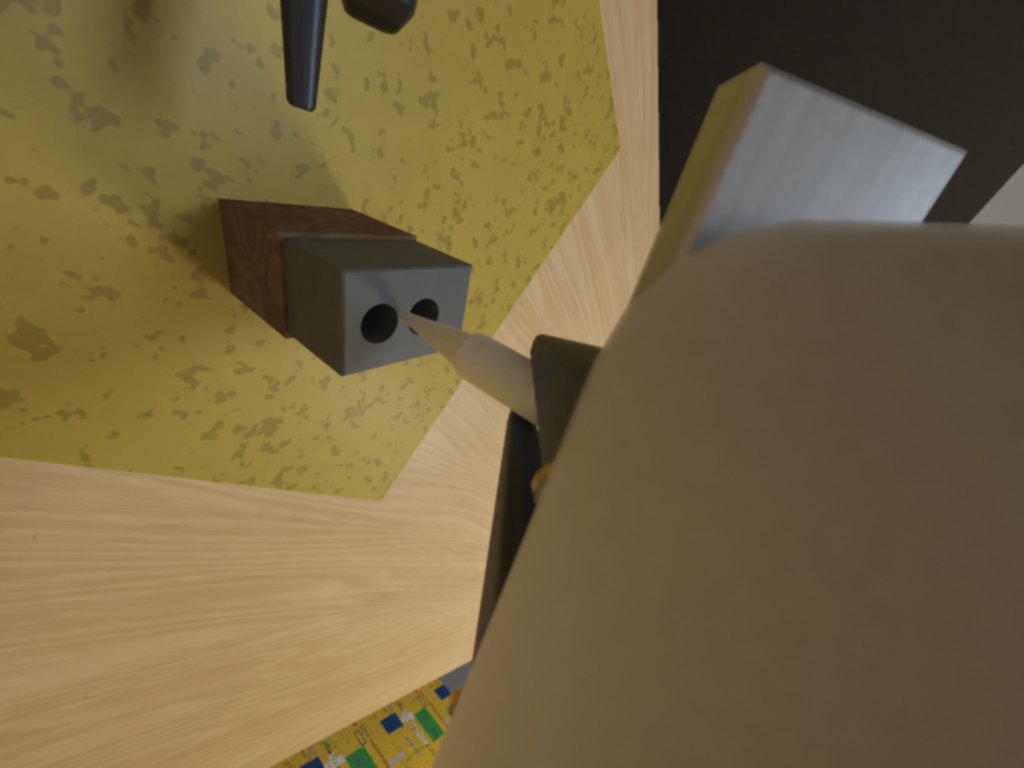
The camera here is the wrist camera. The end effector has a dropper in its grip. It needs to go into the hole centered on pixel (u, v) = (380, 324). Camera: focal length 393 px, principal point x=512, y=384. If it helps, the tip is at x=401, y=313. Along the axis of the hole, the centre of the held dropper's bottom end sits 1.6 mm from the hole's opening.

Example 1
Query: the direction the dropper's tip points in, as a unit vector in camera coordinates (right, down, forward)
[-0.75, -0.45, 0.49]
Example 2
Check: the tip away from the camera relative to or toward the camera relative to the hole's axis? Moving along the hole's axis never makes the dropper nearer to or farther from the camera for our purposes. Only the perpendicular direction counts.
Away
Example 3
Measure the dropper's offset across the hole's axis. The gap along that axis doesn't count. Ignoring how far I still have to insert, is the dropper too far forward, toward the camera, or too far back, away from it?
It's too far back.
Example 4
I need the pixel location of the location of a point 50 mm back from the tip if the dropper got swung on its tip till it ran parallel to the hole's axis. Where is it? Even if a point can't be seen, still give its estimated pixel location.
x=517, y=382
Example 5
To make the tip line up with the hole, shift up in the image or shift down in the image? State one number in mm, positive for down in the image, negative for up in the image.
6.4
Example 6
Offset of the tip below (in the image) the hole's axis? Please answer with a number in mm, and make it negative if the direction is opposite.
-6.4
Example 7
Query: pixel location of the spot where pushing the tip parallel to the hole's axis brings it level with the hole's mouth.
x=398, y=312
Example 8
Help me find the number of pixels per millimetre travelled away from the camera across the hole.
2.5
